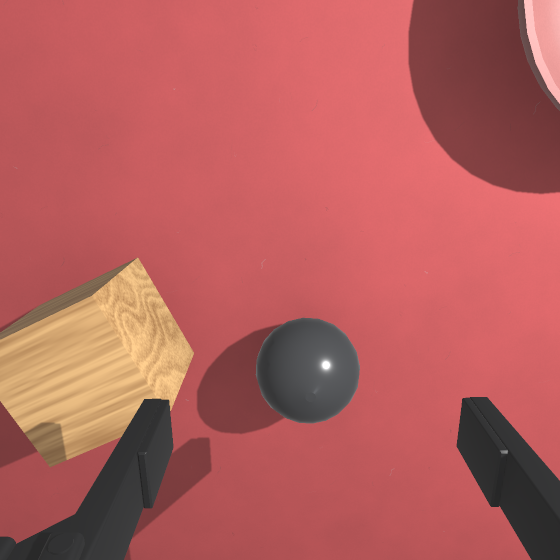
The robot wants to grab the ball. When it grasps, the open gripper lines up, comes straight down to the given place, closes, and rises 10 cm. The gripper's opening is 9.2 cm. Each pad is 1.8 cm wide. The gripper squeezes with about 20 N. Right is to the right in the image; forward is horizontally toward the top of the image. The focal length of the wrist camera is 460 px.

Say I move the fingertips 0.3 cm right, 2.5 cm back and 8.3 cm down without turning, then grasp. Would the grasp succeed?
Yes.

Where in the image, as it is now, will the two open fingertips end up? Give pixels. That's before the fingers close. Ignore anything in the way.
(218, 368) and (399, 367)

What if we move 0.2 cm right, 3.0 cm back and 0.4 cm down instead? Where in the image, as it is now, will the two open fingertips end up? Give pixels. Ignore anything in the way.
(185, 491) and (448, 490)

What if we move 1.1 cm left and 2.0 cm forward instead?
(130, 368) and (429, 366)

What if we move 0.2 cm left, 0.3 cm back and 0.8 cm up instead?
(160, 447) and (461, 446)

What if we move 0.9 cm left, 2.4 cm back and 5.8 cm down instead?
(184, 393) and (385, 392)

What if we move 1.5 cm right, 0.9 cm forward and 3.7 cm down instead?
(229, 346) and (464, 345)

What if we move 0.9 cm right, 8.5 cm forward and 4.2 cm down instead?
(207, 145) and (467, 143)
